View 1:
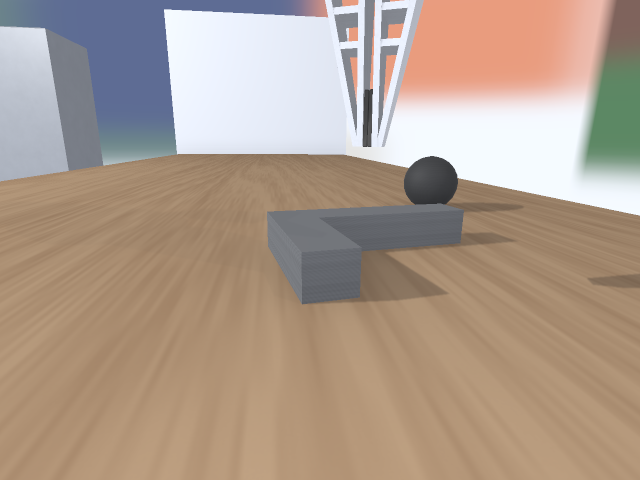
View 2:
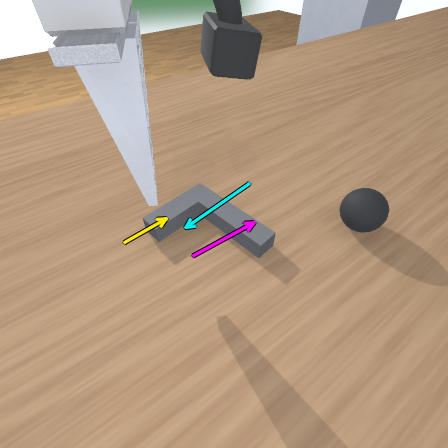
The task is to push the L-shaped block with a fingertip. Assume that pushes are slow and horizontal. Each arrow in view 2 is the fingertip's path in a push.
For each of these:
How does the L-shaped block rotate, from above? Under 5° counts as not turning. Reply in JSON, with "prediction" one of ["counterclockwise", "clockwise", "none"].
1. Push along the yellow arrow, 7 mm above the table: {"prediction": "clockwise"}
